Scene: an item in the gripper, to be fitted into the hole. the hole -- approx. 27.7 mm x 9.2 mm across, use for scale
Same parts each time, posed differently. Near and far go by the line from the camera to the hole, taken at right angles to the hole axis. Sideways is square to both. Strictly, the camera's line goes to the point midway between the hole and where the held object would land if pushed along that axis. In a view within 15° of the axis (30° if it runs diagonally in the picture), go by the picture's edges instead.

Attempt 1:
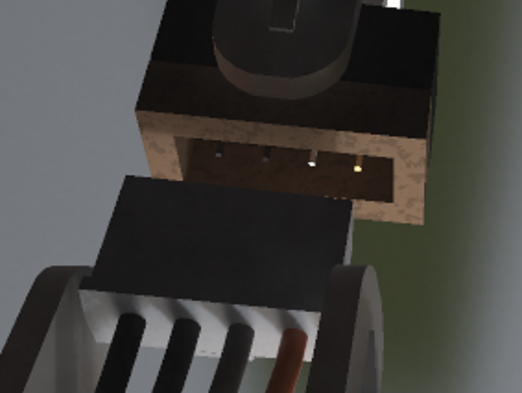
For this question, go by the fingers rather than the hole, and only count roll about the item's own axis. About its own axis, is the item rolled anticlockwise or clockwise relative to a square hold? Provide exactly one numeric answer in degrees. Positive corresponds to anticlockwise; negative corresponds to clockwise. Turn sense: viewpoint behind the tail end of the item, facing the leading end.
-9

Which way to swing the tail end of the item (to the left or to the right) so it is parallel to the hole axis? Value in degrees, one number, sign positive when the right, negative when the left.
1

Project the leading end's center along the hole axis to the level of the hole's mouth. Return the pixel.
[255, 154]

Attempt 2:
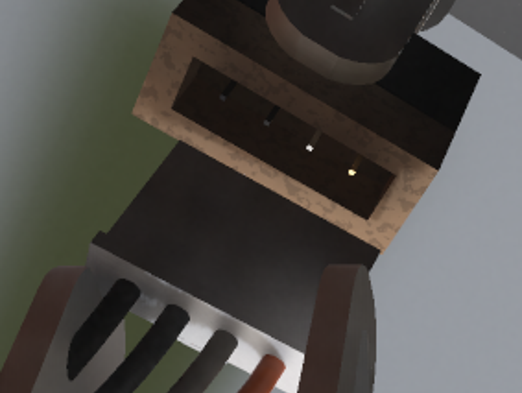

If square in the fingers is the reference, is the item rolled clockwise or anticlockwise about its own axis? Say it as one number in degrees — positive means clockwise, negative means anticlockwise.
27

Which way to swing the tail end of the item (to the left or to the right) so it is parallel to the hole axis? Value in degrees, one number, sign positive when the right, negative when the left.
2

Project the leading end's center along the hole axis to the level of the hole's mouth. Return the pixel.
[294, 181]
